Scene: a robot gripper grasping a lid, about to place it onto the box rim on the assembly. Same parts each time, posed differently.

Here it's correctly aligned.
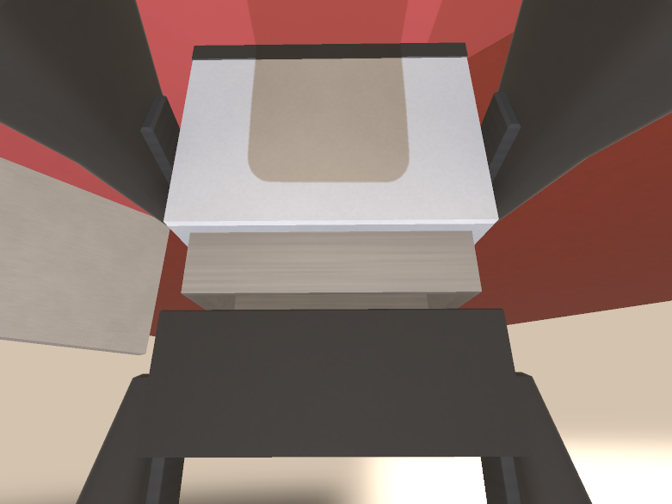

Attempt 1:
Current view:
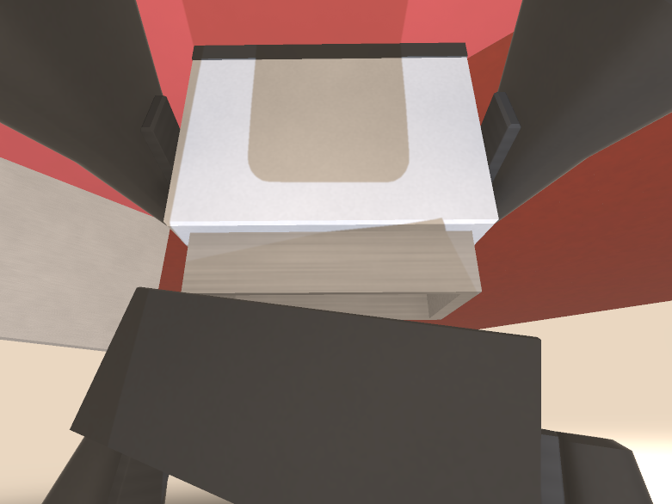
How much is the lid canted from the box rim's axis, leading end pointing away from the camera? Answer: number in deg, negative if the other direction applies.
+2
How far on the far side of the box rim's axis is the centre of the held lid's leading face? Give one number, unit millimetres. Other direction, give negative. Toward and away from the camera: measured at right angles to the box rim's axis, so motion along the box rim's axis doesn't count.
-15.5
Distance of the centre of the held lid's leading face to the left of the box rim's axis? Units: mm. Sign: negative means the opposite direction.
+0.3
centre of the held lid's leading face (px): [329, 335]

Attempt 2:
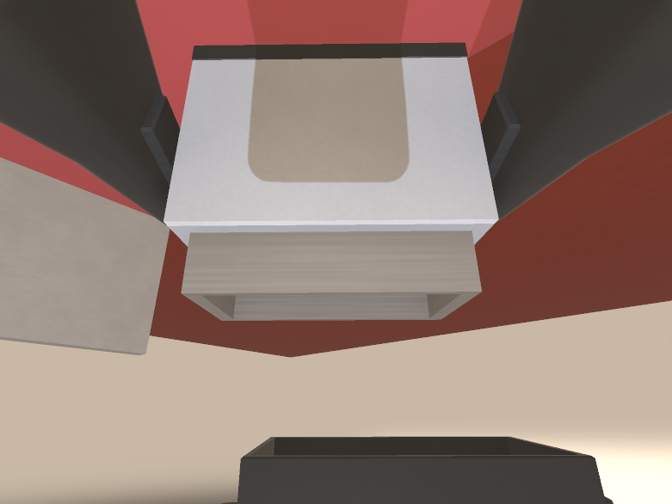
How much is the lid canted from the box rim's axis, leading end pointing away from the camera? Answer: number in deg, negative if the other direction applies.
0
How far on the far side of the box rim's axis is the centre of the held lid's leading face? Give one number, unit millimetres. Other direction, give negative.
+8.6
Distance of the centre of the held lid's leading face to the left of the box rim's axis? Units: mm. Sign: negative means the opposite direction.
-13.1
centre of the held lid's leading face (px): [400, 444]

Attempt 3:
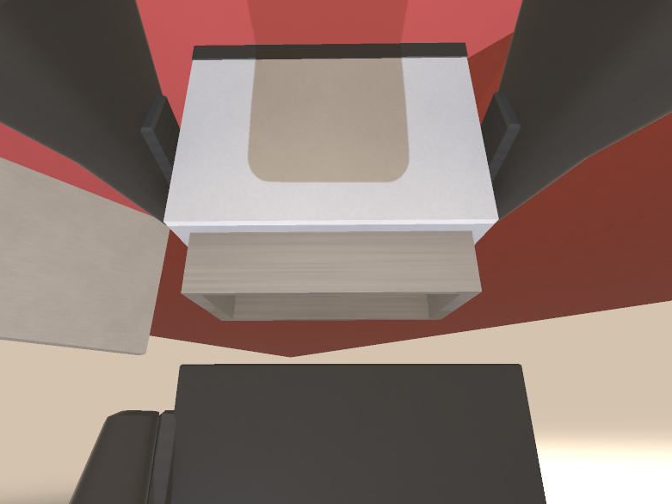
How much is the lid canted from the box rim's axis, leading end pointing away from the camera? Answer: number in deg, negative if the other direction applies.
-2
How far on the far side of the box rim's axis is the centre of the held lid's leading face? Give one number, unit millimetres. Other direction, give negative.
+1.9
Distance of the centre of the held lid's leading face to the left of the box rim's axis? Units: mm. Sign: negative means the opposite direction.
-2.5
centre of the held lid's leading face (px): [344, 367]
